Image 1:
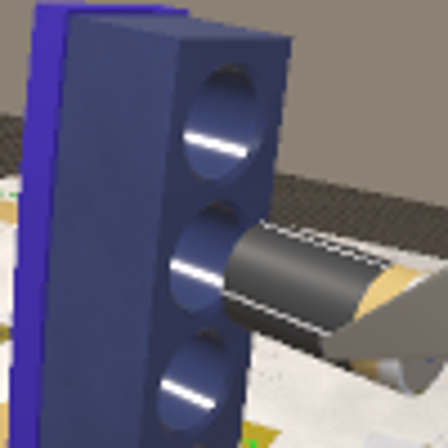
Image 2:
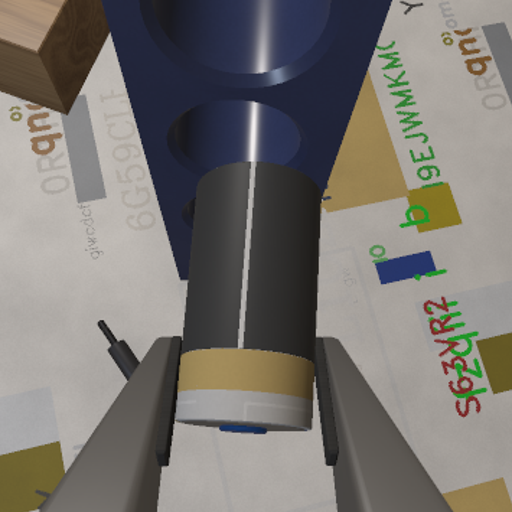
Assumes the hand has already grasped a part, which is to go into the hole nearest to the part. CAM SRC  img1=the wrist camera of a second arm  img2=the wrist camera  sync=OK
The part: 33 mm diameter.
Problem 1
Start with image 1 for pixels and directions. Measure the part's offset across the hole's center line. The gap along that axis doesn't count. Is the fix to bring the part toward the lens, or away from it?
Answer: Toward the lens, 6 mm.
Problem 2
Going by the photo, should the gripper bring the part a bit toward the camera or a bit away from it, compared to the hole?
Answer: A bit toward the camera, 6 mm.
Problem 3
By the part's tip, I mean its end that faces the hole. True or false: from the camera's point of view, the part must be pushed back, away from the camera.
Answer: False
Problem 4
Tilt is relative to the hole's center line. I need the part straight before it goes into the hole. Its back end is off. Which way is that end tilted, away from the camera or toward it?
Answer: Toward the camera.
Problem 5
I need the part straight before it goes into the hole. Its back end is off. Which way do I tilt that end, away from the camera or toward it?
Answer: Away from the camera.
